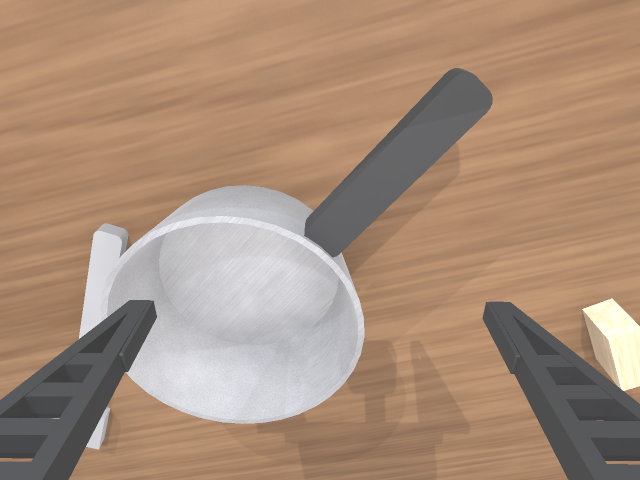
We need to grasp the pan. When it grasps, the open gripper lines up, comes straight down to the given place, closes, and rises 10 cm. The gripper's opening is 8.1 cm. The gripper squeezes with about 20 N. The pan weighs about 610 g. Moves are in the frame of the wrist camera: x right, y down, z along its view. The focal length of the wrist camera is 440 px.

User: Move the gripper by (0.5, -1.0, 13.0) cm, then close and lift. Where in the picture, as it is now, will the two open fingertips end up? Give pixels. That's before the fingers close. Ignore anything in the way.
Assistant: (254, 252) and (403, 253)

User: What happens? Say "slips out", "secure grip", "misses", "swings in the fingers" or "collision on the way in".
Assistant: swings in the fingers

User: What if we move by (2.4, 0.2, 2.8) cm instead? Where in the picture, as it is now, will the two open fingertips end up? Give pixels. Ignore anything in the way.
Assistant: (266, 299) and (526, 300)

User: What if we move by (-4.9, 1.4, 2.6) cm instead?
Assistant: (27, 341) and (292, 342)

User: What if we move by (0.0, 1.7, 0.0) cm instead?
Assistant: (155, 378) and (483, 380)

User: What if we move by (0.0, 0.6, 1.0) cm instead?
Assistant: (169, 324) and (470, 325)

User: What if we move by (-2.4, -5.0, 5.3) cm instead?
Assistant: (143, 150) and (363, 151)

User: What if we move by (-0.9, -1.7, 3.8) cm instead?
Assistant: (170, 241) and (413, 242)

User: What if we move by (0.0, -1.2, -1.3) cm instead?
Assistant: (133, 264) and (506, 266)

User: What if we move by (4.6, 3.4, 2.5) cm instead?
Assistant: (337, 407) and (604, 408)
